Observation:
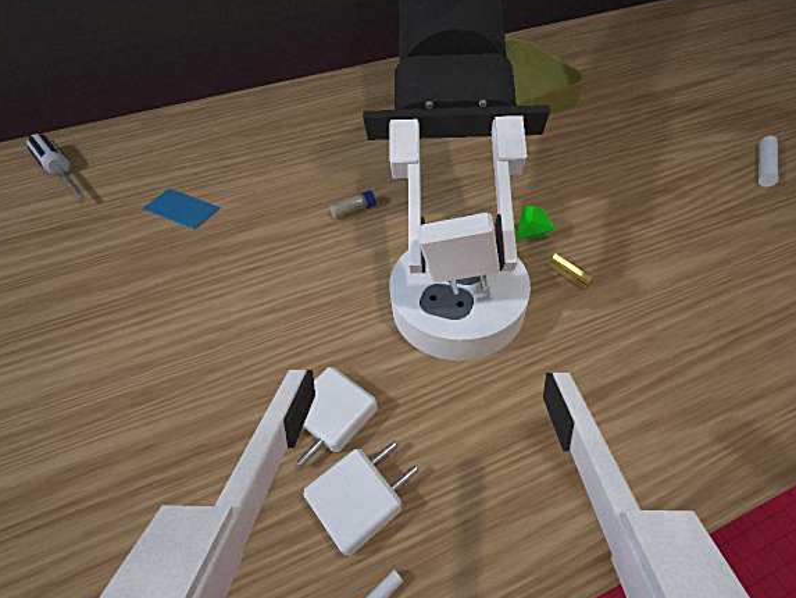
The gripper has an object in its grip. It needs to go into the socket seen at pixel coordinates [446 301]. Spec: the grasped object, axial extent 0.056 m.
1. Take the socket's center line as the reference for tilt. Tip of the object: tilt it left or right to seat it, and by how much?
Left by 11.5°
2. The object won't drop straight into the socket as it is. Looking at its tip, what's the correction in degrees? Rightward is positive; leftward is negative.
-11.5°
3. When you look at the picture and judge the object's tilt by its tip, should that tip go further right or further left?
The tip should go further left.
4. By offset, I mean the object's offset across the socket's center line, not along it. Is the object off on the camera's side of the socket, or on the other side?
the camera's side
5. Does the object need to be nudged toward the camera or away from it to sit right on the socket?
Away from it
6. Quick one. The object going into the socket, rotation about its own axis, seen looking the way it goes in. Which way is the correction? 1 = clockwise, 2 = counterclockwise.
1
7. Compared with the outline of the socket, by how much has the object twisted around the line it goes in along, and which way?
Anticlockwise, 18.9°.
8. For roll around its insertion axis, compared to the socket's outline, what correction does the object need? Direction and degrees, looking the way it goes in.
Clockwise 18.9°
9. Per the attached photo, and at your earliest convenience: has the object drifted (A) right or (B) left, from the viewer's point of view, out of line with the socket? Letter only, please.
A
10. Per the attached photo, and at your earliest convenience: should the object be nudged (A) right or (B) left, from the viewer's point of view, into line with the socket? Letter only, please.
B
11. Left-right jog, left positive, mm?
15 mm
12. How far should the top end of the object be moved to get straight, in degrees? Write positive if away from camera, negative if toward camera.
+1.9°
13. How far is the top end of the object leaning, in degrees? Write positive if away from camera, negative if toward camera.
-1.9°
